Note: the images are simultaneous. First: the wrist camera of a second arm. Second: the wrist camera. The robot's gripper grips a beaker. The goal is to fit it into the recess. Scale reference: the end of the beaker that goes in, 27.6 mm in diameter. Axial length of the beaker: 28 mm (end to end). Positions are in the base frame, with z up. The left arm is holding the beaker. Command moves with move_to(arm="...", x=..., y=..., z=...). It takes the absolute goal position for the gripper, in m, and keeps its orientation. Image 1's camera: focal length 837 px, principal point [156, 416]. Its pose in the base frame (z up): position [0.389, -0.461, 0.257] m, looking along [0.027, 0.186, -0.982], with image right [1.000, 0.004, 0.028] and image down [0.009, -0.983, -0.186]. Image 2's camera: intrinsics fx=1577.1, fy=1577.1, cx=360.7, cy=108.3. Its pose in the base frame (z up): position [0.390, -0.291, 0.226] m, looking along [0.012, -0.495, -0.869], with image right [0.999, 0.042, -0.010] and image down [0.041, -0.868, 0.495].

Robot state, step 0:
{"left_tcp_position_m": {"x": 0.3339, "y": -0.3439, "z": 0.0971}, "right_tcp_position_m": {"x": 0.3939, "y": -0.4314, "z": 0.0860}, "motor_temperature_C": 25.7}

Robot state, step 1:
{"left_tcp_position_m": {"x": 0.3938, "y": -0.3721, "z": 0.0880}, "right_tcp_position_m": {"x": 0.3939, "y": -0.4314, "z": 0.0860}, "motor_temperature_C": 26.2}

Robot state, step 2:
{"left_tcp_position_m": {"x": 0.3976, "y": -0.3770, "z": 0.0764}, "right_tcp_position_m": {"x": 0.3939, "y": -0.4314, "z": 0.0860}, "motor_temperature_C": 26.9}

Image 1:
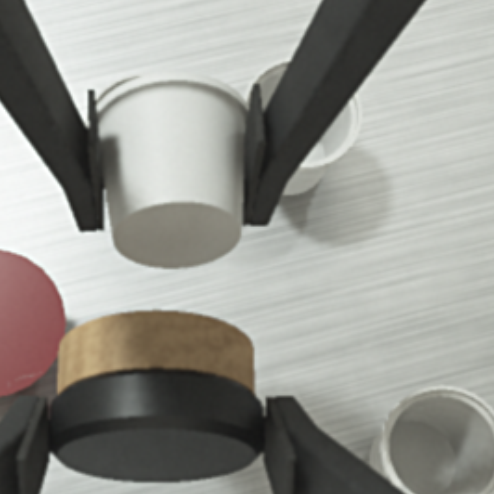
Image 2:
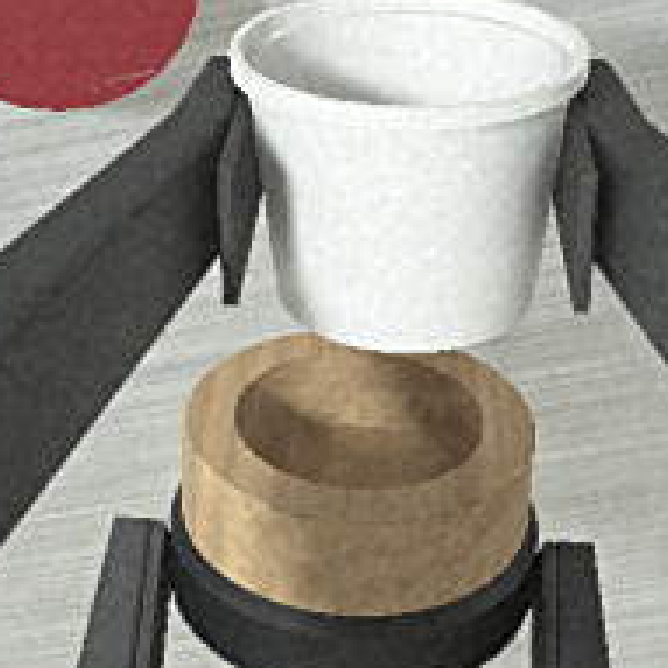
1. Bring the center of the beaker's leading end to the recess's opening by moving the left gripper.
move_to(arm="left", x=0.3935, y=-0.4004, z=0.0703)

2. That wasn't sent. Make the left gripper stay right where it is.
move_to(arm="left", x=0.3976, y=-0.3770, z=0.0764)
